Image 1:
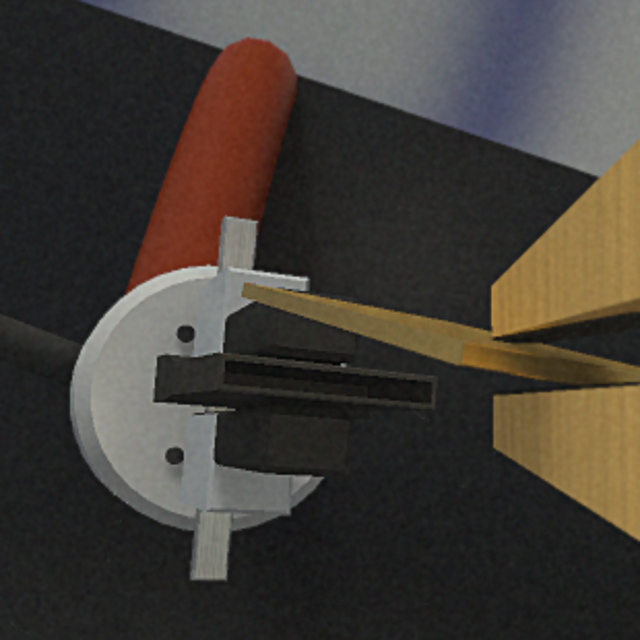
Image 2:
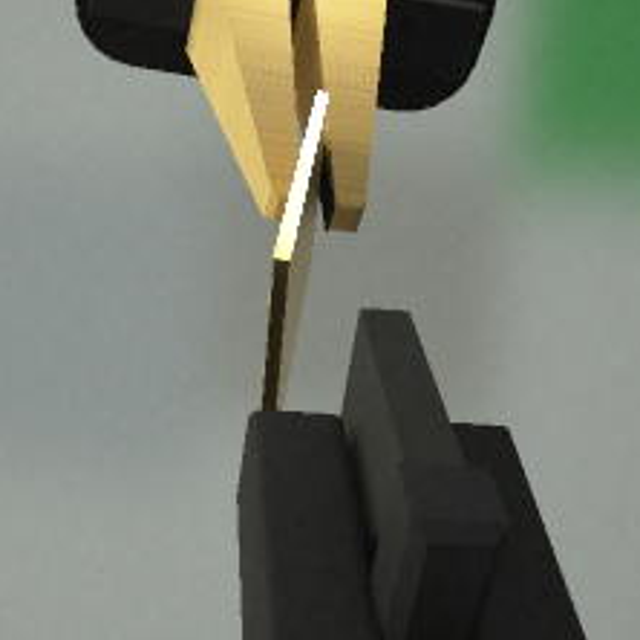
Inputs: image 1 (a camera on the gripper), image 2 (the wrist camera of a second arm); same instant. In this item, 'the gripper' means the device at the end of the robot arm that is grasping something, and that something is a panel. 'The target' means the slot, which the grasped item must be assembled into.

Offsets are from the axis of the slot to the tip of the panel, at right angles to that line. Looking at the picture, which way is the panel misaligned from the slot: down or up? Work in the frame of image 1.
Up
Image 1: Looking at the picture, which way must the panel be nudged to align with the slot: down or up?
Down
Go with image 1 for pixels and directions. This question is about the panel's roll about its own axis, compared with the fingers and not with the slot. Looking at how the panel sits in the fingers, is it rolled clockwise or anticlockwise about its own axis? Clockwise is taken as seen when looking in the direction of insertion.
clockwise
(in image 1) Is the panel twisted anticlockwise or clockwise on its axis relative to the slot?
clockwise
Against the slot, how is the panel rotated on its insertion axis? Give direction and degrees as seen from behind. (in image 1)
Clockwise 3°
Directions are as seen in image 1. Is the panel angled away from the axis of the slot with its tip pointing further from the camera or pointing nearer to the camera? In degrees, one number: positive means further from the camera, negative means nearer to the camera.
3
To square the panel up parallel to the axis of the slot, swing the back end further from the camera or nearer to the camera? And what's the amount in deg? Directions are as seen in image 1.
further, 3°
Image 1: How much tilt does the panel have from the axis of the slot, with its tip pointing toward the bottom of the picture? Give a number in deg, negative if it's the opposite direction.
-10
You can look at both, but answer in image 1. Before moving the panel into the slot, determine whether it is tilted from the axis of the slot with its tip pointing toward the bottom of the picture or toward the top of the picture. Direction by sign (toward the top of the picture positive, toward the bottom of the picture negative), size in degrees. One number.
10
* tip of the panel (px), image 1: (350, 309)
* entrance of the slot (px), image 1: (333, 383)
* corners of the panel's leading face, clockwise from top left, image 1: (243, 281), (449, 321), (447, 334), (240, 296)
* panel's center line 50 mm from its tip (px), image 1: (476, 343)
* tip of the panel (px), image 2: (271, 371)
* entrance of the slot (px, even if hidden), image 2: (359, 435)
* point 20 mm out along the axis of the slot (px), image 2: (342, 362)
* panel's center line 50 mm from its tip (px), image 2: (301, 239)
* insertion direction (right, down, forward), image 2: [-0.02, 0.48, -0.87]
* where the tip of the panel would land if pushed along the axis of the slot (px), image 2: (277, 416)
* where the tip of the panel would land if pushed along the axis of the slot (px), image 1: (326, 315)
